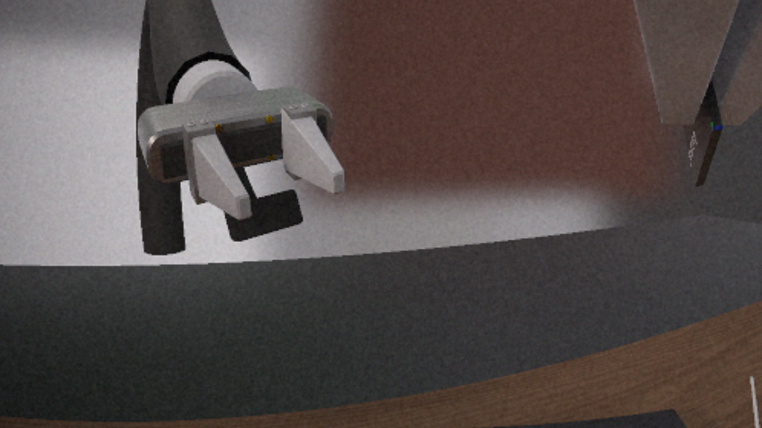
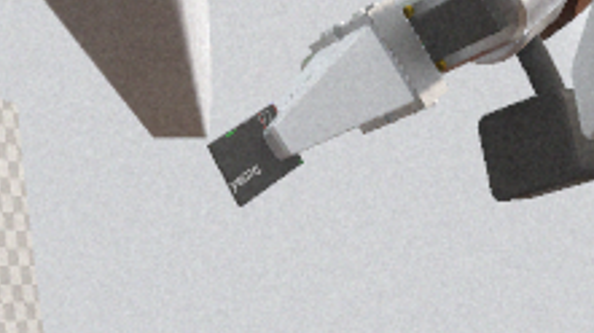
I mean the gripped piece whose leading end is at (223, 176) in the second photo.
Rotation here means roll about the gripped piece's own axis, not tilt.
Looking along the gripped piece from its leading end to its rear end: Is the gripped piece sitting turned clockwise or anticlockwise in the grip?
Clockwise
